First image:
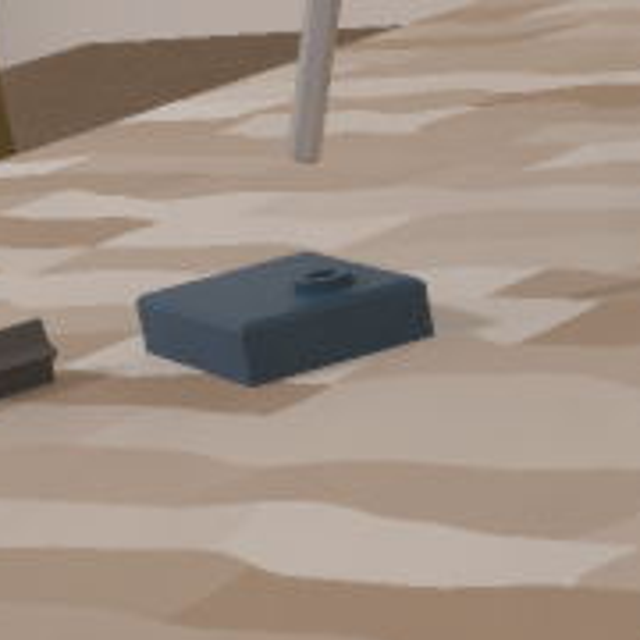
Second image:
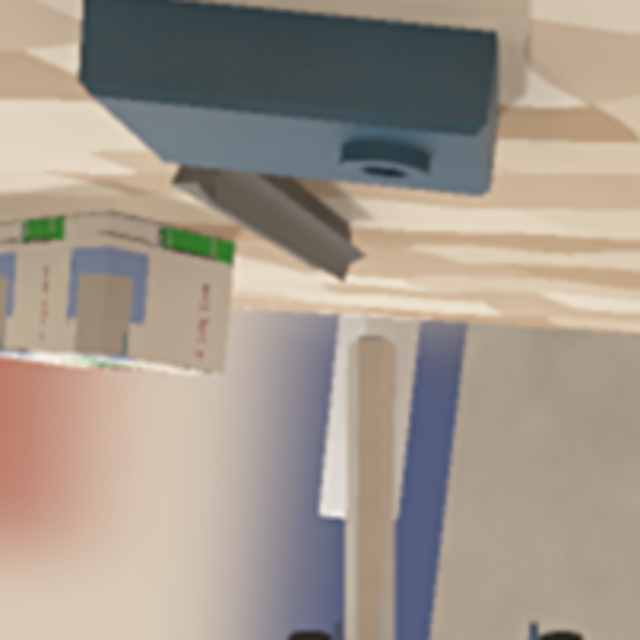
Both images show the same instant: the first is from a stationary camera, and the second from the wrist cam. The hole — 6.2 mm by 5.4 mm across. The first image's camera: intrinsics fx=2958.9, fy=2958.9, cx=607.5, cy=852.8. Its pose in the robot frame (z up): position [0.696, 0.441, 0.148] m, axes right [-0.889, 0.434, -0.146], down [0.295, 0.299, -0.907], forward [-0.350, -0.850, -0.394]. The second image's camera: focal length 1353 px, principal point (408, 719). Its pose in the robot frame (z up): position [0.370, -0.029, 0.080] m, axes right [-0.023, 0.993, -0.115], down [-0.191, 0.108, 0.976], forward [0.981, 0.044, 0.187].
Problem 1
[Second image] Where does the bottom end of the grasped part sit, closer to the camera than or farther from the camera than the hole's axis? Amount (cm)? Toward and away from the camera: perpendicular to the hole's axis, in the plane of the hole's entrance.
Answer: closer, 0.02 cm
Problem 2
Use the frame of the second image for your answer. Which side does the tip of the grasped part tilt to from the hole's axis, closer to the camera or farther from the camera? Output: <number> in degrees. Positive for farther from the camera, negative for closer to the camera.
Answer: +17
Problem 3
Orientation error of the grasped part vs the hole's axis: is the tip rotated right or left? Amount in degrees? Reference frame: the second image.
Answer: left, 5°
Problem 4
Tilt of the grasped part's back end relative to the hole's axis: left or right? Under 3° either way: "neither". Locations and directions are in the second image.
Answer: right
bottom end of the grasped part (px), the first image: (302, 159)
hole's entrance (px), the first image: (321, 274)
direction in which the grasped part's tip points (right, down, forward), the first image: [-0.17, 0.92, 0.35]
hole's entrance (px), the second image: (384, 172)
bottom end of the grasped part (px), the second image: (371, 342)
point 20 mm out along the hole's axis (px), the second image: (365, 349)
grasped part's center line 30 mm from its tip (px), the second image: (369, 592)
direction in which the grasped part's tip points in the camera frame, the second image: [0.00, -0.99, 0.11]
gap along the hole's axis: 1.92 cm
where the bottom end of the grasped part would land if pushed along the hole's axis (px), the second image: (389, 172)
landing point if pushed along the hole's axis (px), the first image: (324, 274)
